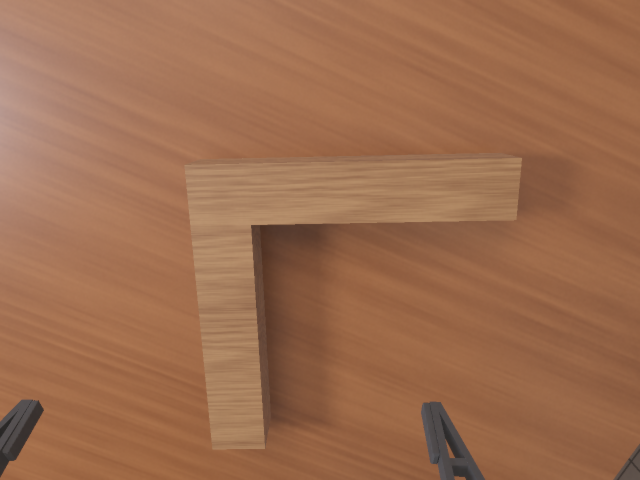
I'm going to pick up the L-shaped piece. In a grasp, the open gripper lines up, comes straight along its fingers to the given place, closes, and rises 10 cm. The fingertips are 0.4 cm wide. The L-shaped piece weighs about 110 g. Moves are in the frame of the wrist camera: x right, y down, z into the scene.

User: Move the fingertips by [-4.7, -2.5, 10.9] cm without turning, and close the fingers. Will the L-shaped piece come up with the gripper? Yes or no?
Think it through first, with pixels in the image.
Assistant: Open fingertips: [79, 275] and [277, 276]
Their height above the table: 0.9 cm
Way in: clear.
The fingers overlap it by 1.9 cm from their tips.
Width at the pads: 2.7 cm
Once gripped, the pads press on it about 5° from head-on.
Weight: about 110 g
Center of mass: [296, 256]
The pads can hold that.
Answer: Yes

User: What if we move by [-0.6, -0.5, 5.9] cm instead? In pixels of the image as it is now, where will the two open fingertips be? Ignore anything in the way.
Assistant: [118, 338] and [372, 339]

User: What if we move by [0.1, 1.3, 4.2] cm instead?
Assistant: [115, 399] and [396, 401]
